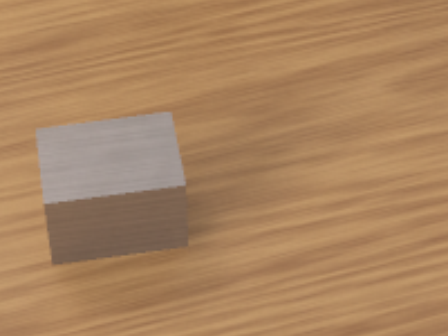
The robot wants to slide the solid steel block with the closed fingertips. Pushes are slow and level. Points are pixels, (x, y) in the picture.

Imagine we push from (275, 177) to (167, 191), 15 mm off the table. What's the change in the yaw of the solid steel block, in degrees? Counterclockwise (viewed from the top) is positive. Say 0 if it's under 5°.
-7
